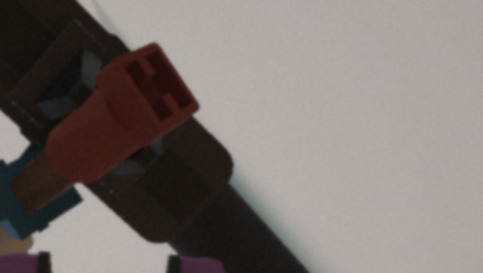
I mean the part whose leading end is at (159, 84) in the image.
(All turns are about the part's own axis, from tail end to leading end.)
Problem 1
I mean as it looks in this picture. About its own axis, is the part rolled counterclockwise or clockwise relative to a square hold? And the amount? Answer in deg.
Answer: 19.0 degrees clockwise
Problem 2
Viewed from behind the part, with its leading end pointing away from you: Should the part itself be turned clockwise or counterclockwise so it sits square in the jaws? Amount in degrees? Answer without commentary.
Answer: 19.0 degrees clockwise
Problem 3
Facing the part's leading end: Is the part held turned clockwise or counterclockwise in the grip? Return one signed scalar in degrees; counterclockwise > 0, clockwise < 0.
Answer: -19.0
